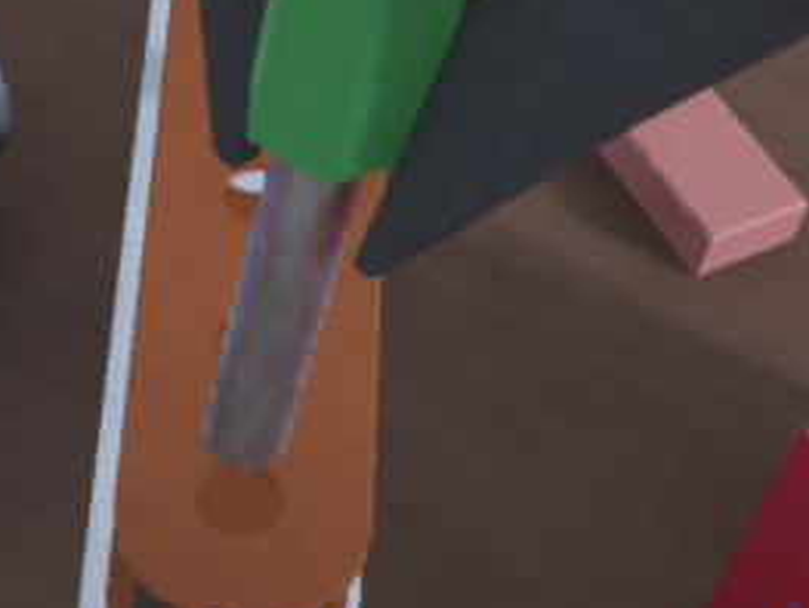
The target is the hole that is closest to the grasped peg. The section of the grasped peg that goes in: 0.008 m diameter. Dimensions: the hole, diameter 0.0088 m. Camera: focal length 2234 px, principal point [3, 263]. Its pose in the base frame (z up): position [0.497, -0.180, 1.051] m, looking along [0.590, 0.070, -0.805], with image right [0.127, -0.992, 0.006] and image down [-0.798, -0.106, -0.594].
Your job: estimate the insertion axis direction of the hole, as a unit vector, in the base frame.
[0.00, 0.00, -1.00]
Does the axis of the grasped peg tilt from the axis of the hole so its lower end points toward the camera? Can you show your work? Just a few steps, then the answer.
Lower end at [244, 437]
50 mm back along its center line: [343, 68]
If it were straight, that would be at [304, 94]
The difference has a component of 33.6 px away from the camera
At about 9.64 px/mm, that's 33.6 / 9.64 = 3.5 mm
Its upper end leans asin(3.5 / 50) = 4° that way, so its lower end points toward the camera
Answer: yes
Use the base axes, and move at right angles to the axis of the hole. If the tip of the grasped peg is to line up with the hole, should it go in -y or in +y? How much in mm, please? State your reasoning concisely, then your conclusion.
Move right ≈ 0.5 mm, along [-0.08, -1.00, 0.00]
Move away from the camera ≈ 0.8 mm, along [1.00, -0.08, 0.00]
y: 0.5 × -1.0 + 0.8 × -0.08 = -0.6 mm
Answer: -y, 0.6 mm
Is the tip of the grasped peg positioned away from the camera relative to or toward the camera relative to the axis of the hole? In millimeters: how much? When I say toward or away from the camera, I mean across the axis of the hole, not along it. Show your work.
Lower end at [244, 437], hole at [238, 498]
Gap along the axis ≈ 12.4 mm
Pushed straight in, it lands at [232, 503]
Its miss has a component of 6.6 px toward the camera
Scale that way ≈ 8.62 px/mm
Offset = 6.6 / 8.62 = 0.8 mm
Answer: toward, 0.8 mm
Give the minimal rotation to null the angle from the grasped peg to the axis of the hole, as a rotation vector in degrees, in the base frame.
[-3, -4, 0]
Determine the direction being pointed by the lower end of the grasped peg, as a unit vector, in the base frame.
[-0.07, 0.06, -1.00]
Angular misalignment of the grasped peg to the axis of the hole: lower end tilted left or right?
left
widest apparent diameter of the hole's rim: 89 px
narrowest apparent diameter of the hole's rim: 75 px
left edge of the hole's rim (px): [195, 489]
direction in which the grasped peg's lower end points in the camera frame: [-0.07, 0.64, 0.77]
